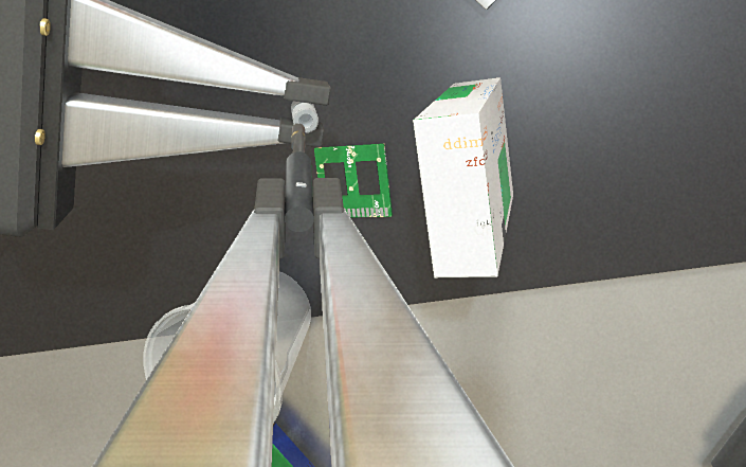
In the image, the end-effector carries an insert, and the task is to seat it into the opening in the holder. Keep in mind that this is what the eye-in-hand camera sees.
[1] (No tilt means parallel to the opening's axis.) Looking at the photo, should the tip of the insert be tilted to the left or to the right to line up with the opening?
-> To the left.

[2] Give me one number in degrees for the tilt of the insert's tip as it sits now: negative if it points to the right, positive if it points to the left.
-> -2°

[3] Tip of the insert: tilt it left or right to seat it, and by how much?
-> Left by 2°

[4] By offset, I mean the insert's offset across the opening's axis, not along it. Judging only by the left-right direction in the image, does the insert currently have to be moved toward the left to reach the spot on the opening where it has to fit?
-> No

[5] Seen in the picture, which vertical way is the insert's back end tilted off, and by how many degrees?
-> Down, 10°

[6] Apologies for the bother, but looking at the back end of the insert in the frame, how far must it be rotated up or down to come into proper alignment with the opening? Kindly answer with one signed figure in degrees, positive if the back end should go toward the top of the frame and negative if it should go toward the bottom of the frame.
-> +10°
